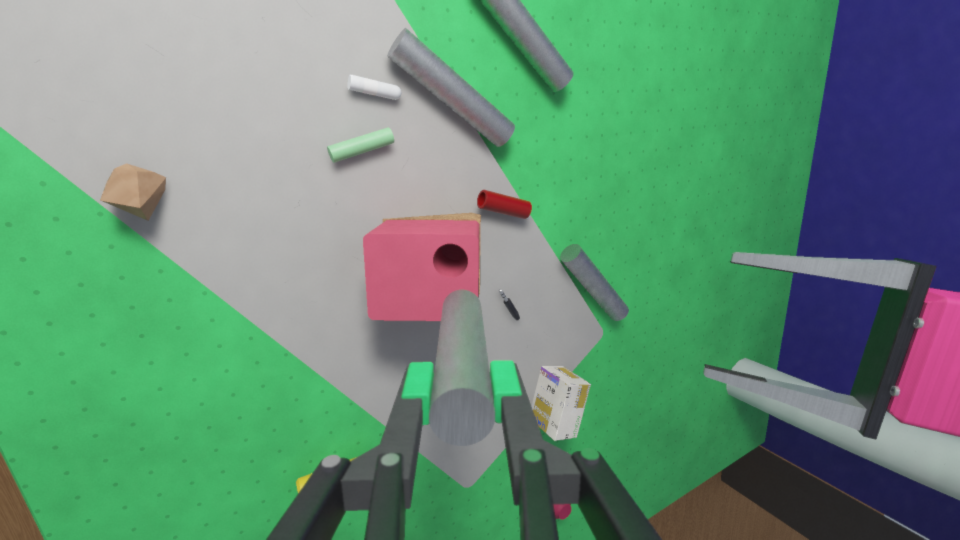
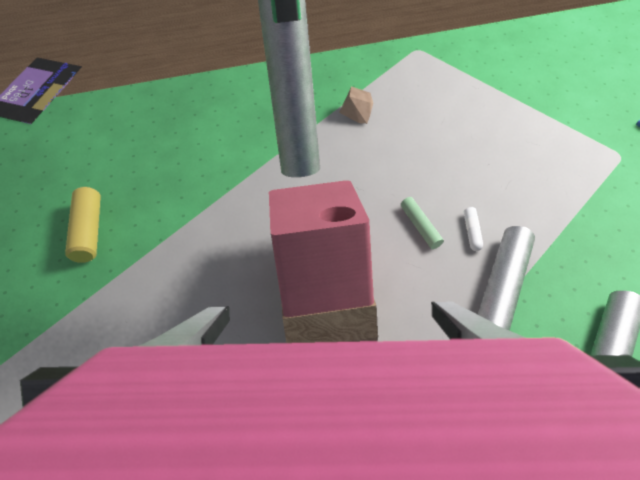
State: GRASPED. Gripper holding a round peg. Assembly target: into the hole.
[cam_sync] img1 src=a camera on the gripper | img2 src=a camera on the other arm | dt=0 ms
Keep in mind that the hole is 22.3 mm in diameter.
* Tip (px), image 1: (461, 307)
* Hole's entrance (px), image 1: (450, 260)
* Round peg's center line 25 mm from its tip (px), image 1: (461, 324)
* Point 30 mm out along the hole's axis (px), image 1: (446, 273)
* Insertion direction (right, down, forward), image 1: [0.02, -0.27, 0.96]
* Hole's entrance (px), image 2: (337, 213)
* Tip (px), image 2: (300, 169)
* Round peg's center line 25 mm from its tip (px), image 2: (295, 125)
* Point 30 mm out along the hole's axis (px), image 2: (333, 166)
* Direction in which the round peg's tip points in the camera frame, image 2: [0.09, 0.86, 0.50]
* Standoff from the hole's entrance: 33.6 mm
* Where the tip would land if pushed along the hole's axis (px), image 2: (307, 224)
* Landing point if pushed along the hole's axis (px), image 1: (464, 289)
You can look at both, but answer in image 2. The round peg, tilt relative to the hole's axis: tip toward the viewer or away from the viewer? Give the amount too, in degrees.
Away, 2.9°
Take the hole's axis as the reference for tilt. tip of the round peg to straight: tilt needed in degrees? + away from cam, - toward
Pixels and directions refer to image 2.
-2.9°
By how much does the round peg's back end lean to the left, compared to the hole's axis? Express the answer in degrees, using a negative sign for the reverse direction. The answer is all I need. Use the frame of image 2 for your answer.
-0.4
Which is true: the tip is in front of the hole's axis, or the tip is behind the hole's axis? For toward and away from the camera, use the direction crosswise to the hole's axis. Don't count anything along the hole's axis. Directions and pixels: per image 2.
In front
